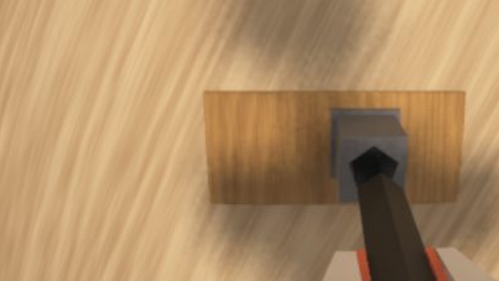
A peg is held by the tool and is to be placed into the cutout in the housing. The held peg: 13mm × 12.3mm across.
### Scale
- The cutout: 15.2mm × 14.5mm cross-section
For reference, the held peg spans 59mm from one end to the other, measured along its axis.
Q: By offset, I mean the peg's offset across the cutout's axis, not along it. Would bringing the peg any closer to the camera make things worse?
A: No
